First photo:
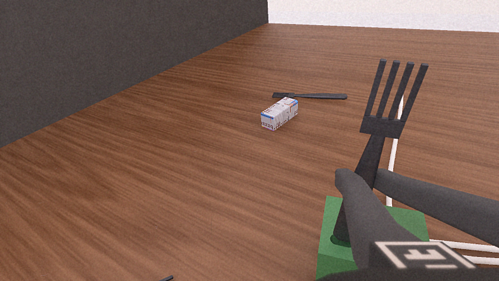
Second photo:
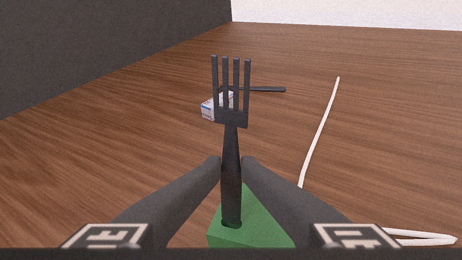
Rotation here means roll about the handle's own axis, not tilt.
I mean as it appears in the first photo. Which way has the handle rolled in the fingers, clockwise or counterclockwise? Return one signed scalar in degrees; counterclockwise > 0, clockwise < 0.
-19
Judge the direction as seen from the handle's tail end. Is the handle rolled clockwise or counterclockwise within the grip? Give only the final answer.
Clockwise
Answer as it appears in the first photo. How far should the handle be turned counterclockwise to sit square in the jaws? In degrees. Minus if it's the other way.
19
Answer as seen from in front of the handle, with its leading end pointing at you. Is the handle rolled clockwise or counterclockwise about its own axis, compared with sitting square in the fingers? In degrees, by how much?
Counterclockwise, 19°
